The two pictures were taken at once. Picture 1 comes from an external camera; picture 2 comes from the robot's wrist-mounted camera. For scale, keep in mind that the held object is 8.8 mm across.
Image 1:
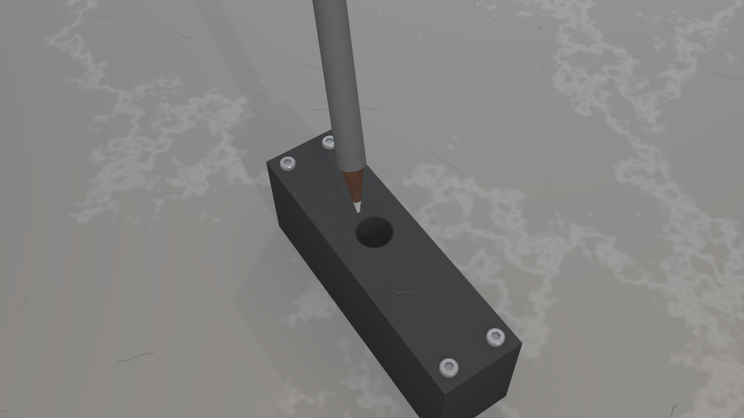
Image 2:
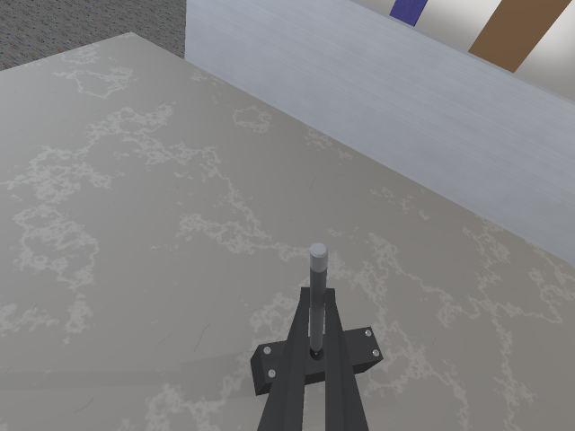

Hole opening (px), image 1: [374, 231]
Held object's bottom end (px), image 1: [358, 211]
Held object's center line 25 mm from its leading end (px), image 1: [349, 143]
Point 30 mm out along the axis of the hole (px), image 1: [372, 172]
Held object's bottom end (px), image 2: [315, 353]
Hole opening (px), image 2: [317, 352]
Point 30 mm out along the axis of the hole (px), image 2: [330, 338]
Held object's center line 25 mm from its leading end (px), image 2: [316, 341]
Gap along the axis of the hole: 7.8 mm
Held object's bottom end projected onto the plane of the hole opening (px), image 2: [312, 357]
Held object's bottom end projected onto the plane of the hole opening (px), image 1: [359, 226]
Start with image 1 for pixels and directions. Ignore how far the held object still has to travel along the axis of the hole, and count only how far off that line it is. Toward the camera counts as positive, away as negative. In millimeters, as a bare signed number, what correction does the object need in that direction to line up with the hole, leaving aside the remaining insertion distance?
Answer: 2.5
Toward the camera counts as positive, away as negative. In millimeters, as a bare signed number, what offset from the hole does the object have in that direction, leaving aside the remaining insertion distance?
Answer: -2.5
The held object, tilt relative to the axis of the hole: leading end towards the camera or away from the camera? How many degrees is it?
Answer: 18° towards
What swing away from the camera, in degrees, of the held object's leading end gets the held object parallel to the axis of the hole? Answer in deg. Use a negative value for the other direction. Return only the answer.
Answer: 18
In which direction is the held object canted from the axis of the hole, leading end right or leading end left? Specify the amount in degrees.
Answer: 4° right
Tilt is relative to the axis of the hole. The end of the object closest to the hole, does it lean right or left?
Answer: It leans right.
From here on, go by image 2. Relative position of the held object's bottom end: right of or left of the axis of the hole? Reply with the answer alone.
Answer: Left
